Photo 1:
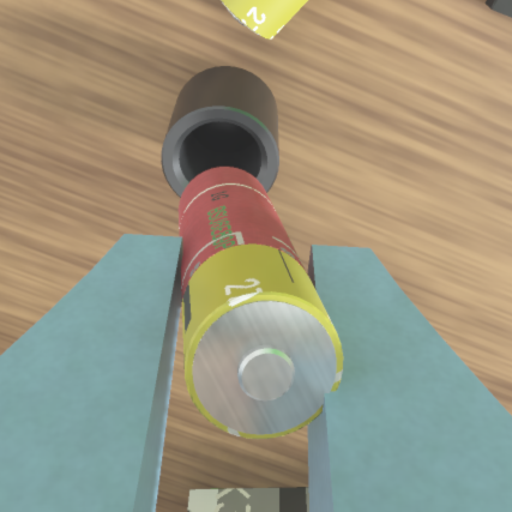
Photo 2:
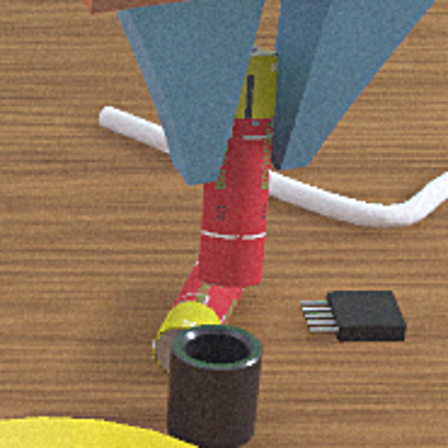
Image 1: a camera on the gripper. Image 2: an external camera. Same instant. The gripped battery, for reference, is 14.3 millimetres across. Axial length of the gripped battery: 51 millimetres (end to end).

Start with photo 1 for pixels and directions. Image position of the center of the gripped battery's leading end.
(224, 210)
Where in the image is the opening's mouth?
(219, 162)
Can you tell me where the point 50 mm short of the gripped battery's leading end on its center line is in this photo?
(265, 369)
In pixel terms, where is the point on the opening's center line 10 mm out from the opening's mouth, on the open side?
(216, 188)
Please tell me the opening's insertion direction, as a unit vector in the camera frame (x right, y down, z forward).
[0.05, -0.42, 0.90]
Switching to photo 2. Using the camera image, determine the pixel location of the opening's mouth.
(217, 345)
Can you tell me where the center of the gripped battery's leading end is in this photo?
(229, 280)
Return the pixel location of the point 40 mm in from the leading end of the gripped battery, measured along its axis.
(242, 98)
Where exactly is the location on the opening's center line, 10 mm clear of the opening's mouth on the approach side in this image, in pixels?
(220, 306)
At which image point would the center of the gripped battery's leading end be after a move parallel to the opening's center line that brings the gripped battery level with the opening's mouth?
(224, 344)
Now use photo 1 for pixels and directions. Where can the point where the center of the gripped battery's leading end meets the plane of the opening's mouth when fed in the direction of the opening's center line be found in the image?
(229, 164)
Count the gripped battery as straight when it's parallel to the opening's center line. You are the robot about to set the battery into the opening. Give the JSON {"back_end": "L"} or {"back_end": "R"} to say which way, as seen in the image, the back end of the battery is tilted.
{"back_end": "R"}
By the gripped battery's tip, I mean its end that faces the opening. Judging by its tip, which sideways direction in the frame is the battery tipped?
Left
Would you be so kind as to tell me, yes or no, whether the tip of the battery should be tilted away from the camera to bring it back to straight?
No
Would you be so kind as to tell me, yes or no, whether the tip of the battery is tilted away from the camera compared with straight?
Yes
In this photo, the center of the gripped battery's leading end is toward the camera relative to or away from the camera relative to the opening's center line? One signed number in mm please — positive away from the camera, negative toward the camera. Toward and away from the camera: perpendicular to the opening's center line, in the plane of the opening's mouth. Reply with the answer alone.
0.2
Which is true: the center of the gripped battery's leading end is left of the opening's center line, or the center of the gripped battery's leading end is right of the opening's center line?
Right
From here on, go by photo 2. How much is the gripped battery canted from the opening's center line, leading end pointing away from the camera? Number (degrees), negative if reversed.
-15.2
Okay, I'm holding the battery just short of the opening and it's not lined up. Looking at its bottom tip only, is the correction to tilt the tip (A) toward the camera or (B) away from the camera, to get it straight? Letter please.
B
